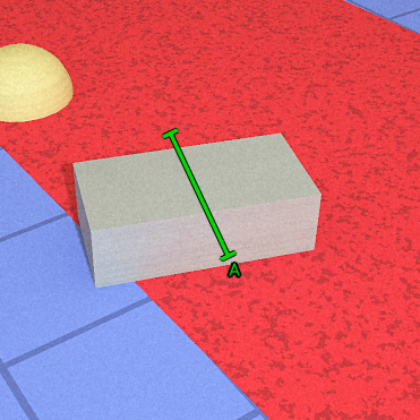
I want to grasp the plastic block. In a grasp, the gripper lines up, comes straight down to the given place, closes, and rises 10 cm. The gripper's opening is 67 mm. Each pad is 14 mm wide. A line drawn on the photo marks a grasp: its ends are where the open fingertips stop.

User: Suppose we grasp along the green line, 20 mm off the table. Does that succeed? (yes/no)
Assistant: yes
